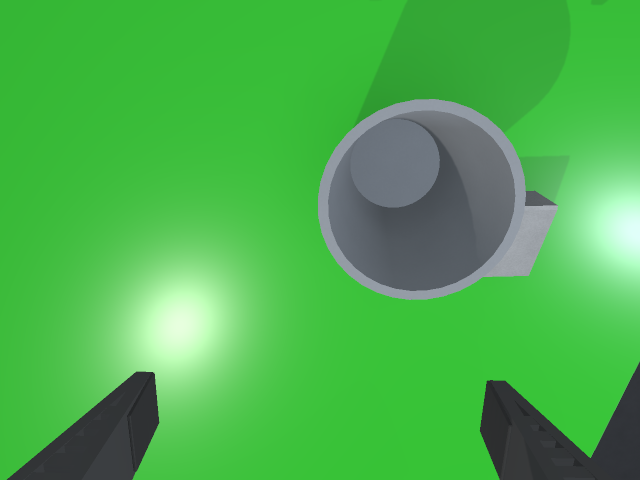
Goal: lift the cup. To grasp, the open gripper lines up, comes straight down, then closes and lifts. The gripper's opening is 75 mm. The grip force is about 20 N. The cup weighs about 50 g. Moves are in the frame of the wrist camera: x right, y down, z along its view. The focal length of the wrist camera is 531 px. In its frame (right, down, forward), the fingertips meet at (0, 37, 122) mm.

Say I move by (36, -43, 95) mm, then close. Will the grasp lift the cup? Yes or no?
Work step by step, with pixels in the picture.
Open fingertips: (315, 224) and (498, 228)
Their height above the table: 44 mm
Way in: clear.
The fingers overlap it by 34 mm from their tips.
Width at the pads: 64 mm
Once gripped, the pads press on it about 5° from head-on.
Weight: about 50 g
Center of mass: (404, 179), 19 mm horizontally from the middle of where it's gripped
The pads can hold that.
Answer: Yes

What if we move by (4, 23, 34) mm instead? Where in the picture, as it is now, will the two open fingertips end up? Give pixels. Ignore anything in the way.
(204, 443) and (460, 449)
